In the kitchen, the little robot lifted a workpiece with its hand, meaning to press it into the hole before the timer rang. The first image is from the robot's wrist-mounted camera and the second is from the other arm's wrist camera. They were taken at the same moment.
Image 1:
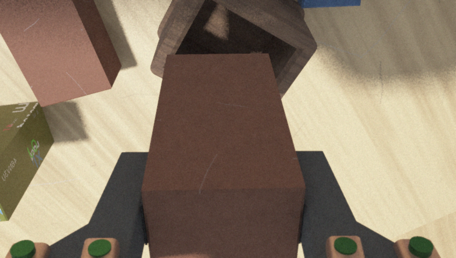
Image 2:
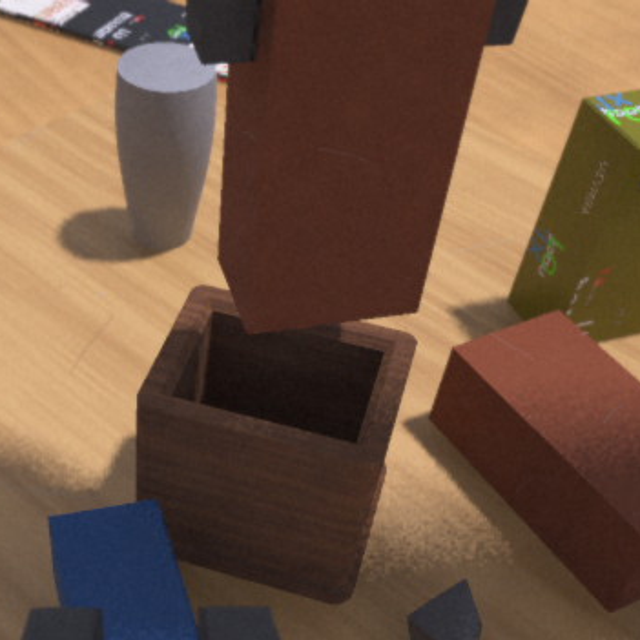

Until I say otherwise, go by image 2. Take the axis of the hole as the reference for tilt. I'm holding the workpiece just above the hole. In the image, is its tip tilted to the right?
Yes
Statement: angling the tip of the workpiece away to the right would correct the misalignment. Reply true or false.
false
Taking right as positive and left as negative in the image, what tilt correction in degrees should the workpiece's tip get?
-2°
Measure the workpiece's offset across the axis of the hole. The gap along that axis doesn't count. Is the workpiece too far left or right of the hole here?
right
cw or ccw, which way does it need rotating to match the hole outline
cw
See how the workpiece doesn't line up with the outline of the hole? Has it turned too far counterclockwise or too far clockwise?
counterclockwise
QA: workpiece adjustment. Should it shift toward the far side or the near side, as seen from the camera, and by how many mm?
Near side, 6 mm
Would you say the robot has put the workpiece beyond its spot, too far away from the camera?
Yes
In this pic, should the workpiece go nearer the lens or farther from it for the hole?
Nearer
